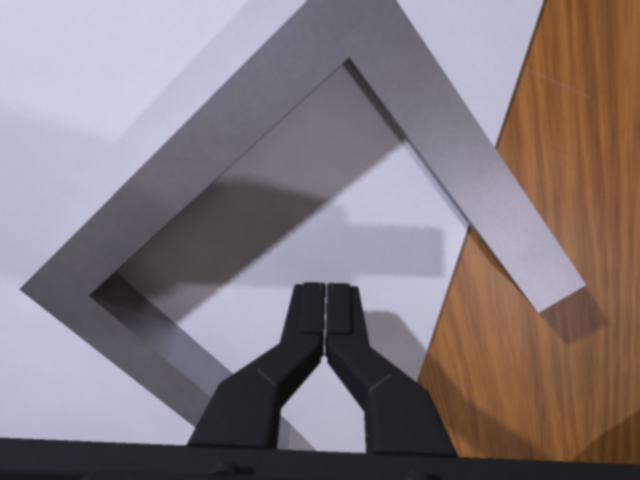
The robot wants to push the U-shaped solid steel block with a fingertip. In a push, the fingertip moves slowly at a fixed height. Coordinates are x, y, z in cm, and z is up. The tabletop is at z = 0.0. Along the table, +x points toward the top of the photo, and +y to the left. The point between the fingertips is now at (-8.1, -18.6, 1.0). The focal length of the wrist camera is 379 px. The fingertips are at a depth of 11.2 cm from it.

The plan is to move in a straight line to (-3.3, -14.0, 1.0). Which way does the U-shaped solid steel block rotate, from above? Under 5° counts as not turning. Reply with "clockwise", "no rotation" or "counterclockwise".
no rotation

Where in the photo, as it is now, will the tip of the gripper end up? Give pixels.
(143, 127)

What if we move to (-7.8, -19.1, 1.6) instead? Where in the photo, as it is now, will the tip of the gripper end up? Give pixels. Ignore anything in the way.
(342, 296)
